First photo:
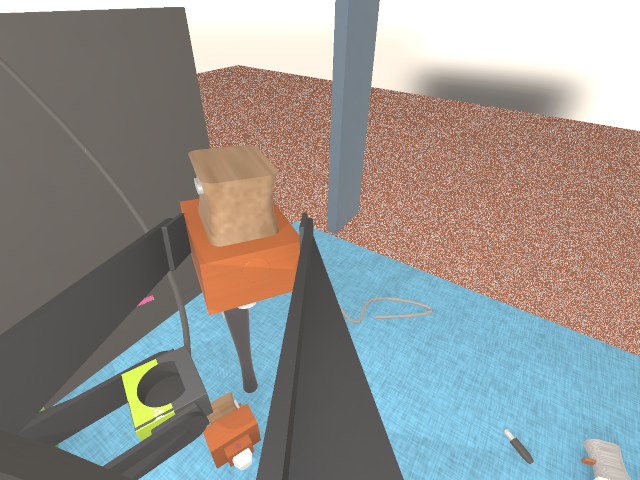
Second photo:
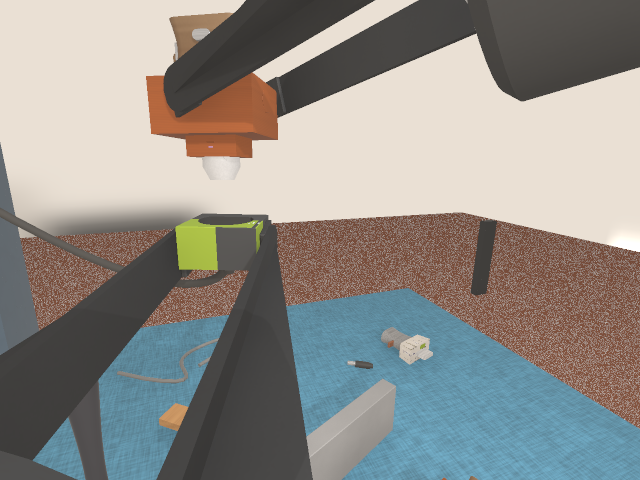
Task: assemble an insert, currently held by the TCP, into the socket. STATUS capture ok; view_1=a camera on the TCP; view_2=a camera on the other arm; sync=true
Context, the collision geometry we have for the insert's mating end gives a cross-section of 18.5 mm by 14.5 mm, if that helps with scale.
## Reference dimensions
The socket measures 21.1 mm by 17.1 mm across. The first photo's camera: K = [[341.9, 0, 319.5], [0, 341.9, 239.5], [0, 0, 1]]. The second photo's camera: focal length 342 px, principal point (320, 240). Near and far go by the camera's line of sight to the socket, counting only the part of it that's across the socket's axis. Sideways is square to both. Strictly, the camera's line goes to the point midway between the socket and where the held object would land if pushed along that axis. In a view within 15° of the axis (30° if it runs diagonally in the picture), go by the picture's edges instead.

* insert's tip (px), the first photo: (245, 299)
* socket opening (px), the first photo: (163, 382)
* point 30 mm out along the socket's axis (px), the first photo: (143, 337)
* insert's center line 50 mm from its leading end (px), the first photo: (236, 210)
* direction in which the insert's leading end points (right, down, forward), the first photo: [-0.05, 0.83, 0.56]
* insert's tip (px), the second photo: (222, 179)
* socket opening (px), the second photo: (226, 219)
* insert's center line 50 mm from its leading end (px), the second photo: (216, 75)
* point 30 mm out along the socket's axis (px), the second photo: (222, 140)
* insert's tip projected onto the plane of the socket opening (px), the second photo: (223, 203)
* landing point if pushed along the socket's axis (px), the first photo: (247, 316)

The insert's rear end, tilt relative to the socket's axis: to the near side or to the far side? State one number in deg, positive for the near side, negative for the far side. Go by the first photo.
-1

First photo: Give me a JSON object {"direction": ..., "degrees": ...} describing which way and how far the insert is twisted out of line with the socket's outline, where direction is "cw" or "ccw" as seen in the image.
{"direction": "cw", "degrees": 8}

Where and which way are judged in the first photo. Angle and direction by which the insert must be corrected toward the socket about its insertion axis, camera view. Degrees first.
8° counterclockwise

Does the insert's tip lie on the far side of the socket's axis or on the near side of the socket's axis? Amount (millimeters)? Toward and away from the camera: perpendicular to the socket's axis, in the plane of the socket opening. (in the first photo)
far side, 20.3 mm

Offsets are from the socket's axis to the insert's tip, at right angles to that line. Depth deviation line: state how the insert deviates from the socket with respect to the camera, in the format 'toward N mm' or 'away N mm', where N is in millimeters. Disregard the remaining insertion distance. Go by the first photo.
away 20.3 mm

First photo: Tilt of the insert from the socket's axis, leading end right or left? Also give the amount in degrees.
left, 2 degrees

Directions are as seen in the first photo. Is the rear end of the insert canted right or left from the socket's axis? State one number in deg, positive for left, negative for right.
-2

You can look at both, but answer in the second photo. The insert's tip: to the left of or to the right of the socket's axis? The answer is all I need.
left
